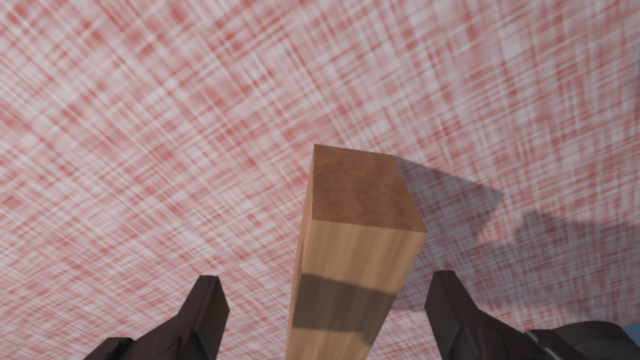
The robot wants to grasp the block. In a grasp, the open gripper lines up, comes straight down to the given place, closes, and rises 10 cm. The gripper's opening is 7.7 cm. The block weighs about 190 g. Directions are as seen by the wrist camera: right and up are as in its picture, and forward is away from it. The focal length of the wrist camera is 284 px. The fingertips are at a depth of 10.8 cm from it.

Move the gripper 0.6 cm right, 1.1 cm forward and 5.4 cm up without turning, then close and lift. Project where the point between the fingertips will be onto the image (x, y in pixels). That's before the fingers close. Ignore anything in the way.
[340, 151]

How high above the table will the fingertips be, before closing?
3.6 cm

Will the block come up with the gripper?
No.

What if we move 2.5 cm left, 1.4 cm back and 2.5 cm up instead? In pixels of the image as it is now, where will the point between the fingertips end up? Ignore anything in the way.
[251, 232]

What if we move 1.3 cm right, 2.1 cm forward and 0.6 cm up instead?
[354, 258]

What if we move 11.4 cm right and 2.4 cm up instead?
[628, 228]
